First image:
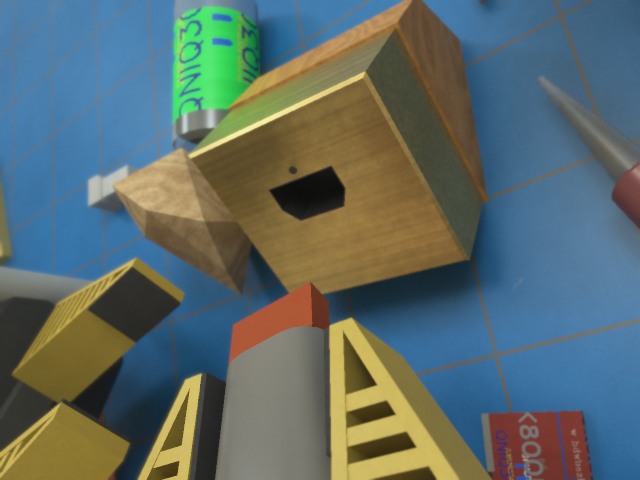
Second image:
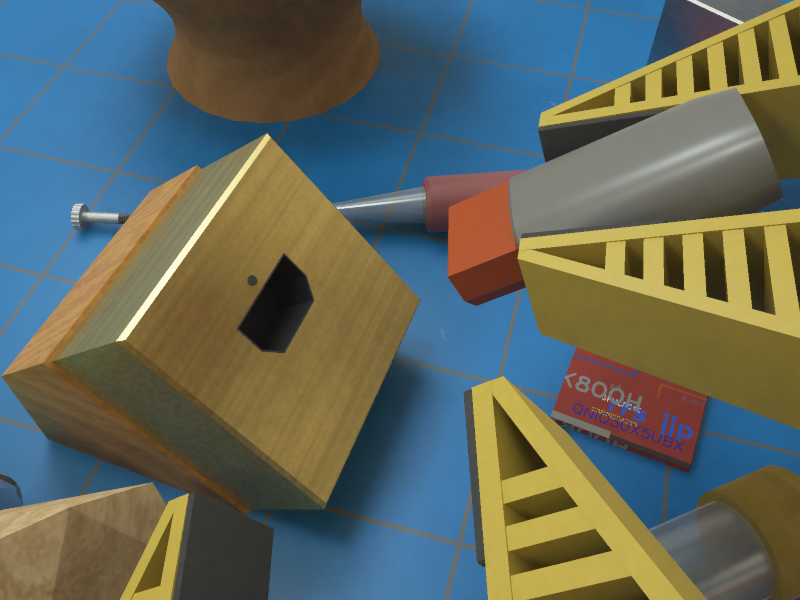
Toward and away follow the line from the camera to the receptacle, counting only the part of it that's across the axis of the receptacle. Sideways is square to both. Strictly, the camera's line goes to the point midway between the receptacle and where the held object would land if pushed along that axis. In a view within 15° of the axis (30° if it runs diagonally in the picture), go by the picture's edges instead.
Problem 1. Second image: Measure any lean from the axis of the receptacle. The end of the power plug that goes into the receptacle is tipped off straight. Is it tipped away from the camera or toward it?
toward

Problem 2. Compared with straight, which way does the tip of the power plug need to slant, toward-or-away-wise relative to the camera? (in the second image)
Away from the camera

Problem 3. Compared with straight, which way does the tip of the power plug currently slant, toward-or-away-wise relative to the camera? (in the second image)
Toward the camera

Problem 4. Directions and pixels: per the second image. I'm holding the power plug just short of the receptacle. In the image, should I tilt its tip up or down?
Up

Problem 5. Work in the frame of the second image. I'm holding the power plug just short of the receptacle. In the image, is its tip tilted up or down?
Down

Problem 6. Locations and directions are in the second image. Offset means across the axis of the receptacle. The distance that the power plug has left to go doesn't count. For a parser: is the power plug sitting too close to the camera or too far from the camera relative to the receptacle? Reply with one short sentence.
It is too far from the camera.
